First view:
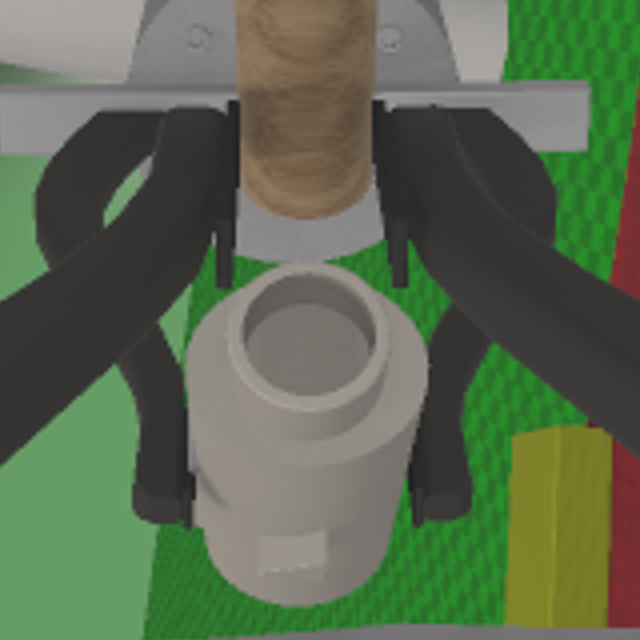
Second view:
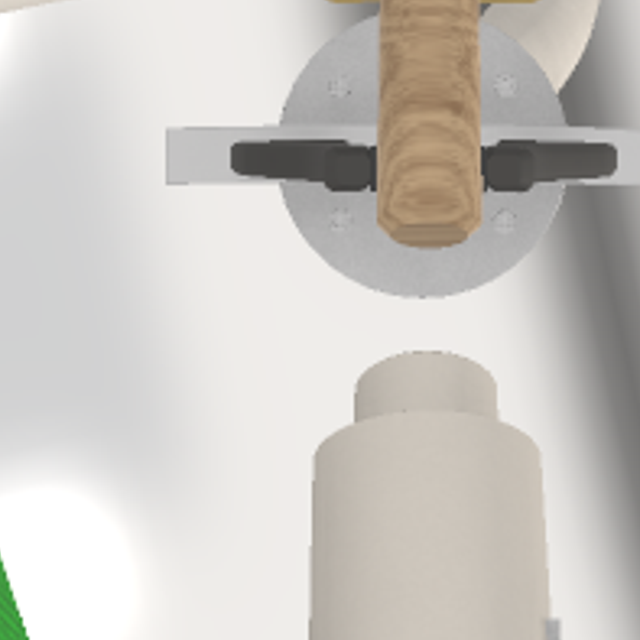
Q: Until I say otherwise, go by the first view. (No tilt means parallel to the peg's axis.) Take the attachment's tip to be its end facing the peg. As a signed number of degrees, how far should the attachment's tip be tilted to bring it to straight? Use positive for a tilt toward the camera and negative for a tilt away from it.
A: -20°
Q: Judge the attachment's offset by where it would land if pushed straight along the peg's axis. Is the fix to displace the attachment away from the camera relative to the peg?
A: Yes
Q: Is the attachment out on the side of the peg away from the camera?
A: No
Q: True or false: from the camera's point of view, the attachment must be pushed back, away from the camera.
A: True
